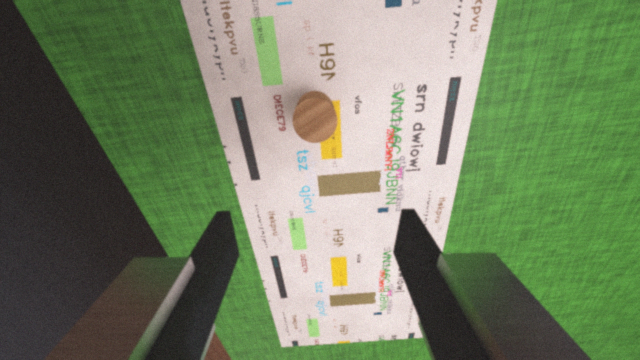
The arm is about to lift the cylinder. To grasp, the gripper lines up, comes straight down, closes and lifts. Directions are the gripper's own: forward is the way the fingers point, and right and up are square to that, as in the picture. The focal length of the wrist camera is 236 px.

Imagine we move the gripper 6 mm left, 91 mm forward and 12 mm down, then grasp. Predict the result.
The fingers miss it, and close on air.
